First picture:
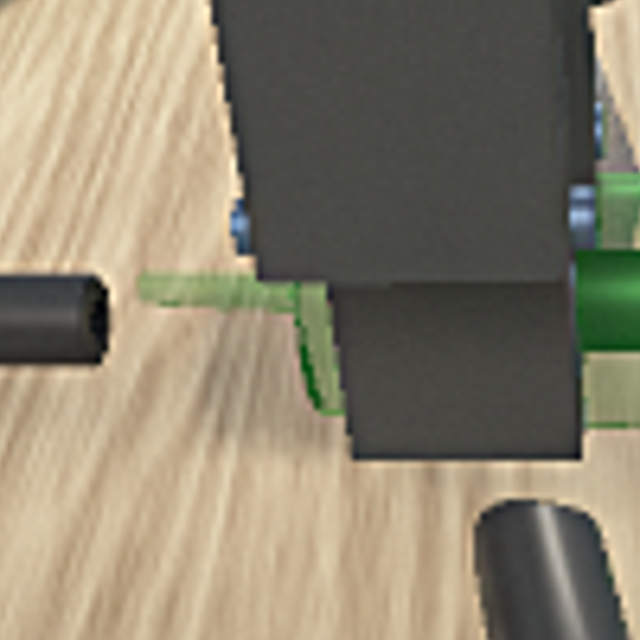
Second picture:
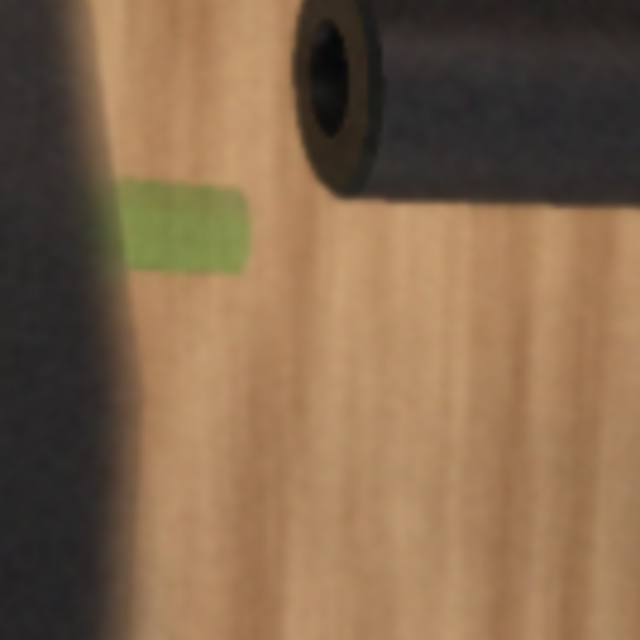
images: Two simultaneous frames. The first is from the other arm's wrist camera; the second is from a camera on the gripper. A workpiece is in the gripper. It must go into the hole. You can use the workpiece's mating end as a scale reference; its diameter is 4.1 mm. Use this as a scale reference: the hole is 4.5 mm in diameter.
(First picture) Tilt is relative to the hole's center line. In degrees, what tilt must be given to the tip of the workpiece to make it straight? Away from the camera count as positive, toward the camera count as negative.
-2°
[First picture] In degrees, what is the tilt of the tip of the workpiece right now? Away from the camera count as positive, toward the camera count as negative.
+2°
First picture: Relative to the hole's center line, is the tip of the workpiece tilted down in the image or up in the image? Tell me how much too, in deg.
Up, 1°
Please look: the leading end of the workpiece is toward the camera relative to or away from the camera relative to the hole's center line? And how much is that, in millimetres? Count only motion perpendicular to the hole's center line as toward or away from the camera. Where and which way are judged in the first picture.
Away, 6 mm
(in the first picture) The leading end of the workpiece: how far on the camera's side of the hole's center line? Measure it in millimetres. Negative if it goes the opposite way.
-6
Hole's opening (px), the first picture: (97, 321)
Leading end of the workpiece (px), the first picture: (142, 287)
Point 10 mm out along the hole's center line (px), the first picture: (198, 322)
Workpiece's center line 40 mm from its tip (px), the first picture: (553, 298)
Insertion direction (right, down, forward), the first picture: [-0.95, 0.01, 0.31]
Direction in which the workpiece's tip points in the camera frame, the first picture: [-0.94, -0.01, 0.35]
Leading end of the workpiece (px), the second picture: (237, 231)
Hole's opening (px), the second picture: (328, 78)
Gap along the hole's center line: 3 mm
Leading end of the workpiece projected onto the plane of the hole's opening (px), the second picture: (309, 233)
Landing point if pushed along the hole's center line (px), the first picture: (116, 287)
